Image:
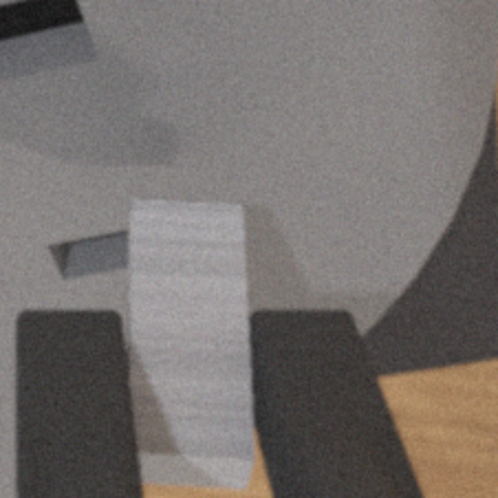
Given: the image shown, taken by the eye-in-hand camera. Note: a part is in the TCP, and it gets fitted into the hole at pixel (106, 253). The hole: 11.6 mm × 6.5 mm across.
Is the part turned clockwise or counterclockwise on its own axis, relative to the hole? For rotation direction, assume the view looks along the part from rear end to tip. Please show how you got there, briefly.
Across its tip, its midline runs from x=130, y=217 to x=238, y=222
Matched to the hole, that would run from x=132, y=227 to x=238, y=212
So it's rolled about 18° clockwise
So: clockwise
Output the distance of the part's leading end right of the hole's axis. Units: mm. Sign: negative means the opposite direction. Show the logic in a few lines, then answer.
Tip at x=184, y=219, hole at x=106, y=253
Gap along the axis ≈ 6.4 mm
Pushed straight in, it lands at x=180, y=170
Its miss has a component of 78.6 px right
Scale that way ≈ 9.67 px/mm
Offset = 78.6 / 9.67 = 8.1 mm
So: 8.1
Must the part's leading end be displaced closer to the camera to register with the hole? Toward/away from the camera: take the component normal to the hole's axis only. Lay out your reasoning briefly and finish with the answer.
Tip at x=184, y=219, hole at x=106, y=253
Gap along the axis ≈ 6.4 mm
Pushed straight in, it lands at x=180, y=170
Its miss has a component of 78.2 px closer to the camera
Scale that way ≈ 6.19 px/mm
Offset = 78.2 / 6.19 = 12.6 mm
So: no
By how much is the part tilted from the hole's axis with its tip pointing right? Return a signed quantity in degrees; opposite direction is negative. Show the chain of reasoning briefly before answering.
Tip at x=184, y=219
20 mm back along its center line: x=187, y=398
If it were straight, that would be at x=199, y=395
The difference has a component of 11.9 px left
At about 11.53 px/mm, that's 11.9 / 11.53 = 1.0 mm
Its rear end leans asin(1.0 / 20) = 3° that way, so its tip points right
So: 3
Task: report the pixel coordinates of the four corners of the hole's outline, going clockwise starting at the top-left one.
x=46, y=245, x=152, y=225, x=165, y=261, x=63, y=280
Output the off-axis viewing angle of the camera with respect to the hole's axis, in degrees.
52
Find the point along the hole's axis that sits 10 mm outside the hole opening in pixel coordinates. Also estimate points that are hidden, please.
x=109, y=329
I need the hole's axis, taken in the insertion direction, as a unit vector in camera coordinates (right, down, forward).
[0.02, -0.79, 0.61]
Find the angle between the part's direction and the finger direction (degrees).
22
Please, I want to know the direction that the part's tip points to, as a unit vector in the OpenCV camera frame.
[0.07, -0.80, 0.60]
